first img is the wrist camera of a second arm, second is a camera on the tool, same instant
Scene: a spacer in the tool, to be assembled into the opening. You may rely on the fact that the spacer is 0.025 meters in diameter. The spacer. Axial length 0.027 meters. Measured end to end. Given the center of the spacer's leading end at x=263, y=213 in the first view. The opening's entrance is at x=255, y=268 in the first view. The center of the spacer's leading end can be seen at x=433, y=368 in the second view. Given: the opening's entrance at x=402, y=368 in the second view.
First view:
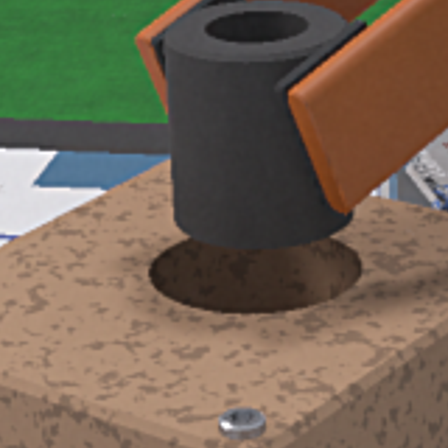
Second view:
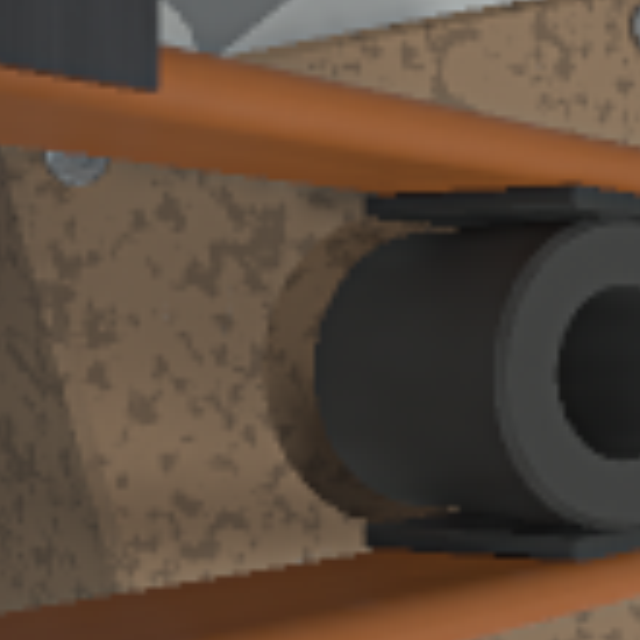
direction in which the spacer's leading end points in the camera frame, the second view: [-0.63, 0.00, 0.78]
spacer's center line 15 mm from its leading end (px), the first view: x=259, y=111
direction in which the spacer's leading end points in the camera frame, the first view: [0.07, 0.92, 0.38]

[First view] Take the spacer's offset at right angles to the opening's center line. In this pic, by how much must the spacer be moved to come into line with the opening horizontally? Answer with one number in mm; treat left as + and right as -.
+1.5 mm

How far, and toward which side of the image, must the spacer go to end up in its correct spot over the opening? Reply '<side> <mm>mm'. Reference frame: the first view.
left 1.5mm
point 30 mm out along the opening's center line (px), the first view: x=247, y=64
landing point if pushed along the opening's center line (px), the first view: x=265, y=265
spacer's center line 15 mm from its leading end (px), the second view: x=533, y=370

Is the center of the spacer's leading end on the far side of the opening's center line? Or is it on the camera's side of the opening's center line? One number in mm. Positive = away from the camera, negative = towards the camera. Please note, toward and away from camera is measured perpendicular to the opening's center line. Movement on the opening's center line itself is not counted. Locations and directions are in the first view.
1.1

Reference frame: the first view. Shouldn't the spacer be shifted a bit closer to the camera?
Yes
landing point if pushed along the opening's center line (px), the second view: x=386, y=368
